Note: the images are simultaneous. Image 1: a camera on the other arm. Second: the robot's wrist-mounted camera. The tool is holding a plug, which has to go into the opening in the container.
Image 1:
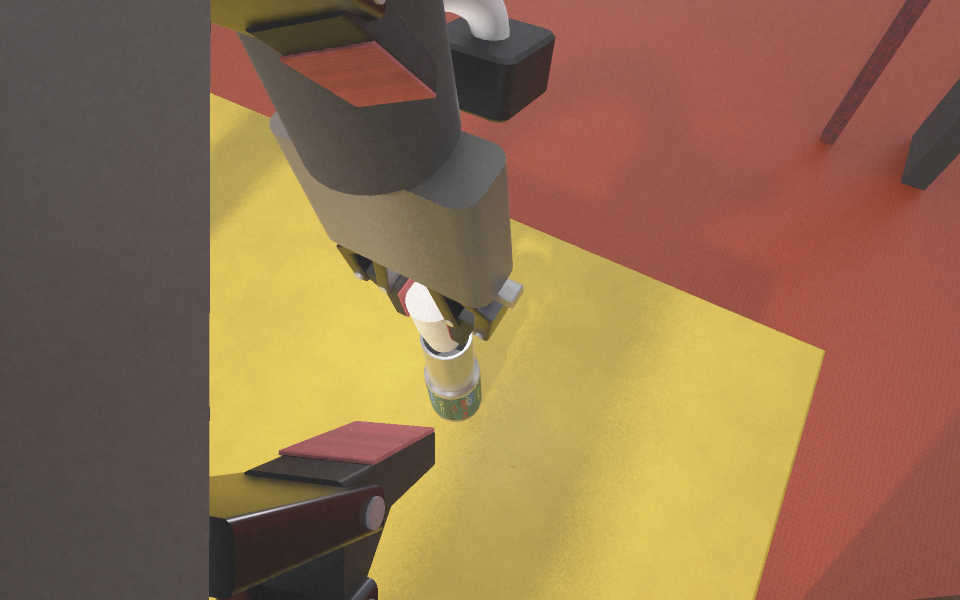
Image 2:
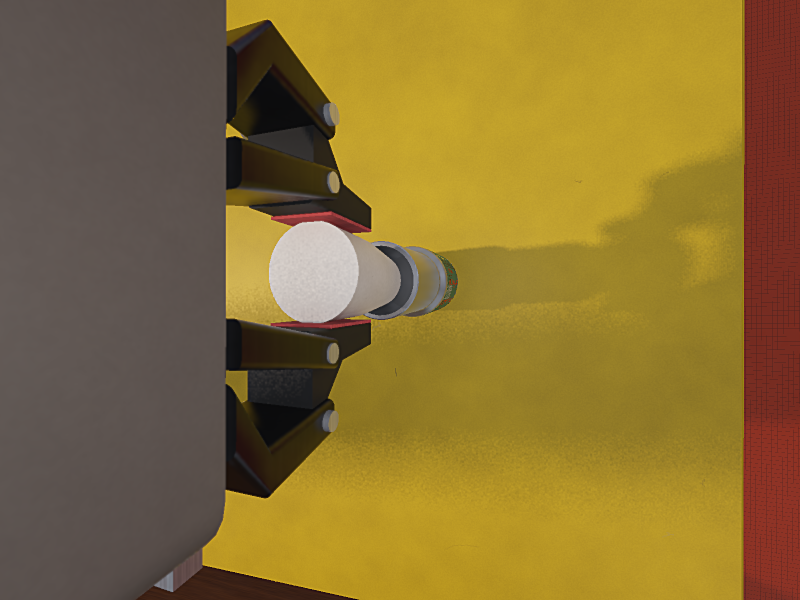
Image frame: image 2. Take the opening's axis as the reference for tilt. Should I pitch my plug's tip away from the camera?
Yes.

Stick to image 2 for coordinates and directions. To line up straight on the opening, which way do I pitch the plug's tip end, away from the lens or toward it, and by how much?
Away from the lens, 3°

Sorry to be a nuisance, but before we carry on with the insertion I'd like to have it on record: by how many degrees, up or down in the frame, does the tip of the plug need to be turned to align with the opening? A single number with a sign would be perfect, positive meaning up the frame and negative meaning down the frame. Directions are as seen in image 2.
+2°

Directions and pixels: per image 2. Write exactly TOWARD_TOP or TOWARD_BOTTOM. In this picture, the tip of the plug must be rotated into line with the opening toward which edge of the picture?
TOWARD_TOP

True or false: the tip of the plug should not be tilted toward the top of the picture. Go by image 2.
False

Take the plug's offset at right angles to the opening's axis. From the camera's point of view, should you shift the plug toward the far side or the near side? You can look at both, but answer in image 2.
The near side
